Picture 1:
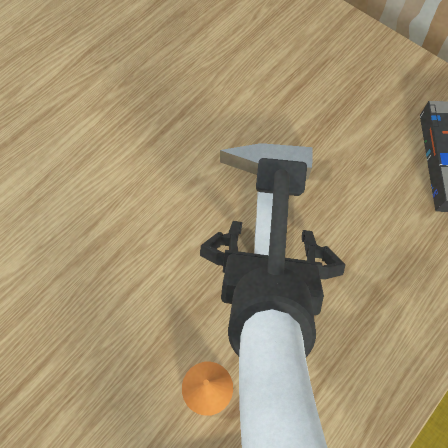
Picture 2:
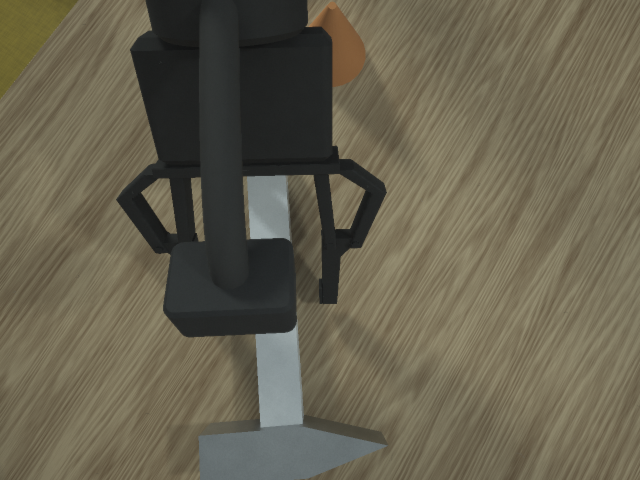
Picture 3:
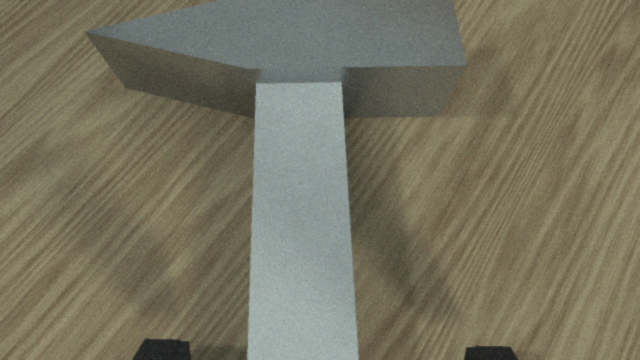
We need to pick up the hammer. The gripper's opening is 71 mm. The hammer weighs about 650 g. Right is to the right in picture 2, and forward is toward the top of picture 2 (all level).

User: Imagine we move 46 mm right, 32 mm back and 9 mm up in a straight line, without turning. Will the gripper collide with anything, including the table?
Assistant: Yes
